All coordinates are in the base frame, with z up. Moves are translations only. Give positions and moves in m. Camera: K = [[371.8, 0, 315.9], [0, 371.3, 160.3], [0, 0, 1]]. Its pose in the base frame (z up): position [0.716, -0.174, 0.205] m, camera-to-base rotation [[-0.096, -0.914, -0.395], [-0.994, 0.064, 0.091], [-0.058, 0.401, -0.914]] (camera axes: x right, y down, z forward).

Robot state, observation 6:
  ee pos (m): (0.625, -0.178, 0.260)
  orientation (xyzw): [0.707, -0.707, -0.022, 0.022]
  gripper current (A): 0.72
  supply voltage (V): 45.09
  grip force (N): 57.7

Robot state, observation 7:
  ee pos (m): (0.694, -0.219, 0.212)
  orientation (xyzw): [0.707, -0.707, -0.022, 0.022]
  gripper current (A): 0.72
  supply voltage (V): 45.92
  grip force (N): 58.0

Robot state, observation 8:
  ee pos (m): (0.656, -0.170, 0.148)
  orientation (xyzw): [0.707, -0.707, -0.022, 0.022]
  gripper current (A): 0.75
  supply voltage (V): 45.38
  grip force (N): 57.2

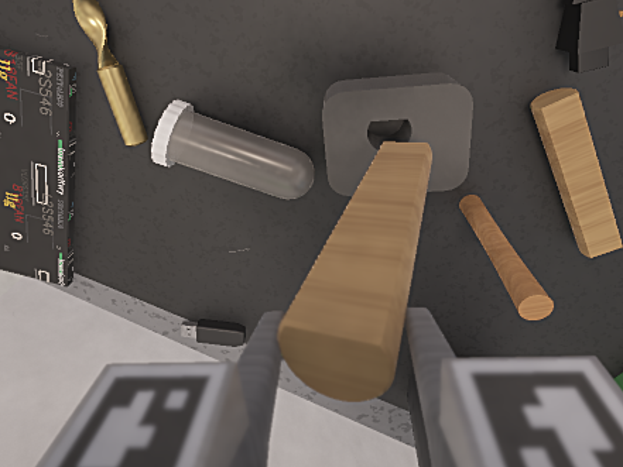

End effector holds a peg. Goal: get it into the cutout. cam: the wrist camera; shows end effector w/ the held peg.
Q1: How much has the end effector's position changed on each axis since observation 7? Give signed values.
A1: (-0.038, 0.049, -0.064)
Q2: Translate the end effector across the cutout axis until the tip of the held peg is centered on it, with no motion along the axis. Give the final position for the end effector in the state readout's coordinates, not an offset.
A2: (0.655, -0.167, 0.148)
